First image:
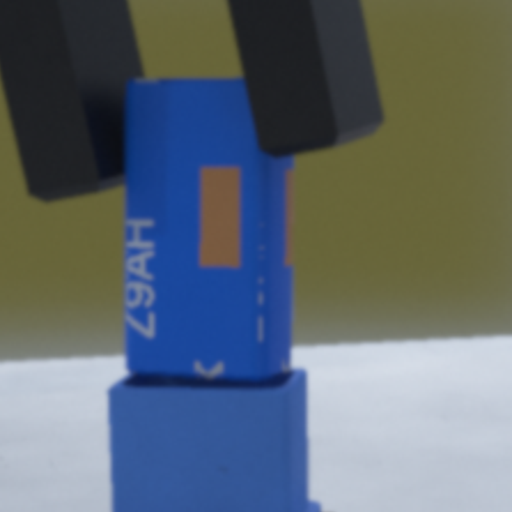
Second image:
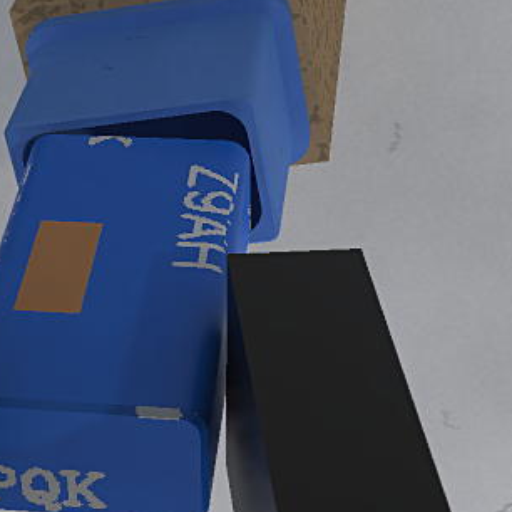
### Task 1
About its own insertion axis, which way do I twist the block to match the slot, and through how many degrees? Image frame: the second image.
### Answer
Counterclockwise, through 10 degrees.
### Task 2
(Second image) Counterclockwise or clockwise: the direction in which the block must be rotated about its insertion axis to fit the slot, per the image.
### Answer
counterclockwise
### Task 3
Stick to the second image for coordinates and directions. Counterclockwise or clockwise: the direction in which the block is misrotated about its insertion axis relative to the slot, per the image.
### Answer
clockwise
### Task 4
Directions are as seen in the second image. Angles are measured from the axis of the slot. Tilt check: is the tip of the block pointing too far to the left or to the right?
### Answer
left
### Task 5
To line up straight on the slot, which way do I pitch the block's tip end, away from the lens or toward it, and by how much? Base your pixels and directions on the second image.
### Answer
Away from the lens, 5°
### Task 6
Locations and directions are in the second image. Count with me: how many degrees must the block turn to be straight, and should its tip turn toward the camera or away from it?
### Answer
5 degrees, away from the camera.
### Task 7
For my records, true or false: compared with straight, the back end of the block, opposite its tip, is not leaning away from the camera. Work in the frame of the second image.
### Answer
False
